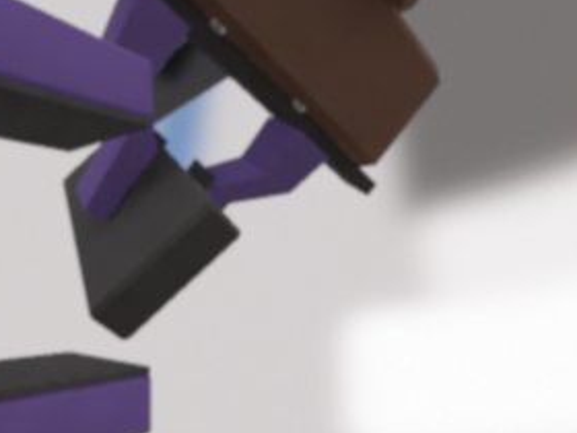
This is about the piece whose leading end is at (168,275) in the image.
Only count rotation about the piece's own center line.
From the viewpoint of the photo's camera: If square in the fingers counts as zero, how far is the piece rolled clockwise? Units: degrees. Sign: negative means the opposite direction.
11
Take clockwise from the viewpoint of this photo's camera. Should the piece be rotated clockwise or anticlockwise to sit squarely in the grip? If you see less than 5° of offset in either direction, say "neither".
anticlockwise
